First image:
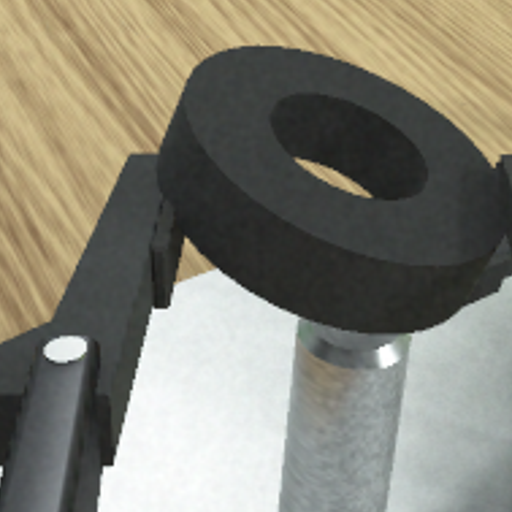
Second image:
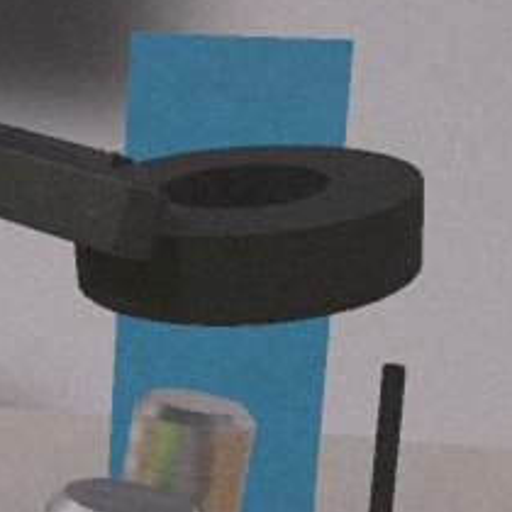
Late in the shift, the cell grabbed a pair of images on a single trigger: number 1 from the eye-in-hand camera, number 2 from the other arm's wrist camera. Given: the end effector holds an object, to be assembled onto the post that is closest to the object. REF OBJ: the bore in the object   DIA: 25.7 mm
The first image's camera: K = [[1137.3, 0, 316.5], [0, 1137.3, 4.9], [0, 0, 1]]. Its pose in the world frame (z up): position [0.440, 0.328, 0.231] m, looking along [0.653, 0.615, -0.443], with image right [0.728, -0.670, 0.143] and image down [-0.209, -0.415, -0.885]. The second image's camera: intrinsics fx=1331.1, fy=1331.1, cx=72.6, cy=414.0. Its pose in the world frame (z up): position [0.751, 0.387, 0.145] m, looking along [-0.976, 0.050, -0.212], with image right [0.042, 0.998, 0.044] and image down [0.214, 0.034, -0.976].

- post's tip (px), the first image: (355, 321)
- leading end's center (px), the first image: (317, 209)
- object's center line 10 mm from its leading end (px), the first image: (342, 158)
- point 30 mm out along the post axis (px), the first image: (375, 157)
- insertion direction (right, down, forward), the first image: [-0.09, 0.93, 0.36]
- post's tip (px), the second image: (197, 401)
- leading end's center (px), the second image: (246, 267)
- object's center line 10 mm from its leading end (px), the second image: (244, 203)
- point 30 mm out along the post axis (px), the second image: (232, 204)
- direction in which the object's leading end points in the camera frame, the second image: [0.09, 0.91, 0.40]
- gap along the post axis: 20.5 mm
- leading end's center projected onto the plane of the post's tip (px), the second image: (223, 396)
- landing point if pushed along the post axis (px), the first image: (306, 320)
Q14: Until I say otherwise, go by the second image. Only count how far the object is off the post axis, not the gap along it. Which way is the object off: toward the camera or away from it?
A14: Away from the camera, 7.0 mm.
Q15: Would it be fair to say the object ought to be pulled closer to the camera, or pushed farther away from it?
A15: pulled
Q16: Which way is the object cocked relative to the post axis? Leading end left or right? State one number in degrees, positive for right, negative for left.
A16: 12
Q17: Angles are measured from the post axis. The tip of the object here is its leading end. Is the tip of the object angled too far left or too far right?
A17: Too far right
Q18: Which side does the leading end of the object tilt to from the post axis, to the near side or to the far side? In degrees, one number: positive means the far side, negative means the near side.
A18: 12
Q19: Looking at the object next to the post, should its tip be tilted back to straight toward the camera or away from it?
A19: Its tip should be tilted back toward the camera.
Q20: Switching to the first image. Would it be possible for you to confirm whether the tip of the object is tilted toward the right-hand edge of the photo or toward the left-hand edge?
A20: It is tilted toward the left-hand edge.
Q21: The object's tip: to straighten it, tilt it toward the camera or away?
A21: Toward, by 3°.
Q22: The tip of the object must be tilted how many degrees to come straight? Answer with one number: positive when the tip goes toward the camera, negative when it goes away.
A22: +3°
